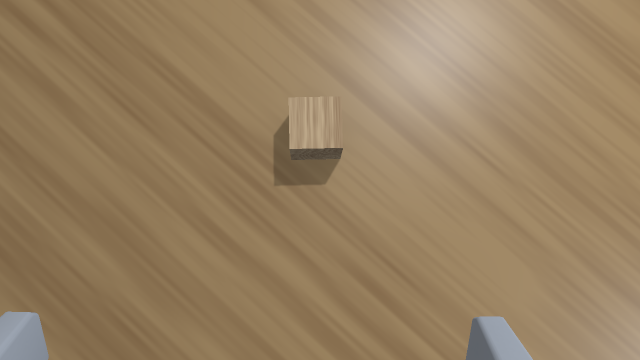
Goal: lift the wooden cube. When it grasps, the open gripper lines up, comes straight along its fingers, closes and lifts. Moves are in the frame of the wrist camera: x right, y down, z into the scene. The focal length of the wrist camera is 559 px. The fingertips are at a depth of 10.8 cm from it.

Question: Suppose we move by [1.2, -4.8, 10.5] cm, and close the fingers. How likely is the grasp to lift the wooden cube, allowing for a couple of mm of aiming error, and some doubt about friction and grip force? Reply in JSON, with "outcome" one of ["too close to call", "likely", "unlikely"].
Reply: {"outcome": "too close to call"}

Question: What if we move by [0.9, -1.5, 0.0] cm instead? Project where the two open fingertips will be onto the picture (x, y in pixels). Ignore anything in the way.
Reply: [91, 256] and [516, 261]
